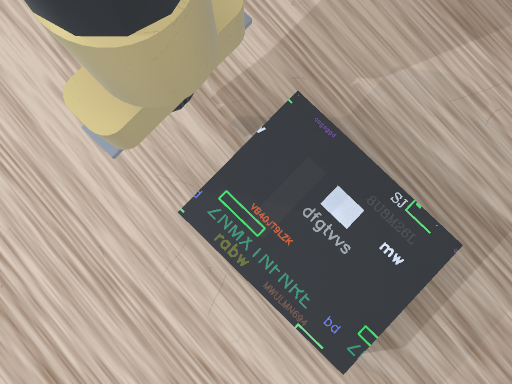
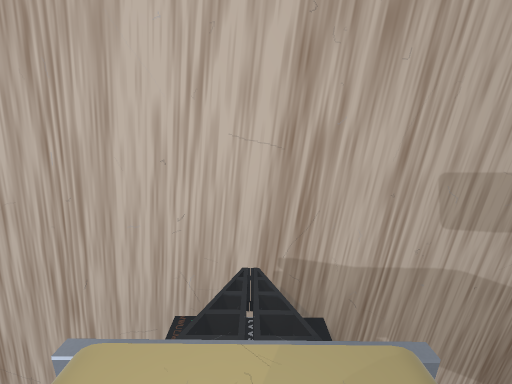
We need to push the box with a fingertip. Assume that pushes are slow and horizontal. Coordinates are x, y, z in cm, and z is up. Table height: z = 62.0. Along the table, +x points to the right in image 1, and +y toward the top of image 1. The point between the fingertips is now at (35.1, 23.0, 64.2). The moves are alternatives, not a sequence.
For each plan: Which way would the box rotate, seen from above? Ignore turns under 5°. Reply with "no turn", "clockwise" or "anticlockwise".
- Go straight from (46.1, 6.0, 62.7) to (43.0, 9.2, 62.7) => clockwise
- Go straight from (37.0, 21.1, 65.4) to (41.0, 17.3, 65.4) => no turn
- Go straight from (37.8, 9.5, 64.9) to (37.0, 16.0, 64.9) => clockwise
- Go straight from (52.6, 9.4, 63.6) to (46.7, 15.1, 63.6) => anticlockwise
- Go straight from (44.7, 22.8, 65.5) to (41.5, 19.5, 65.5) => anticlockwise
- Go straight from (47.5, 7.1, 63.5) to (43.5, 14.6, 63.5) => no turn
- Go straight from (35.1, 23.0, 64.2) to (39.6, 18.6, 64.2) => no turn
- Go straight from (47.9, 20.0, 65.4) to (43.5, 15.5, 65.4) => no turn
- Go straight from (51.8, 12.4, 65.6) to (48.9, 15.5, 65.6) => anticlockwise
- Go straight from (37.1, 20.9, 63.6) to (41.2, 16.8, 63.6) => no turn
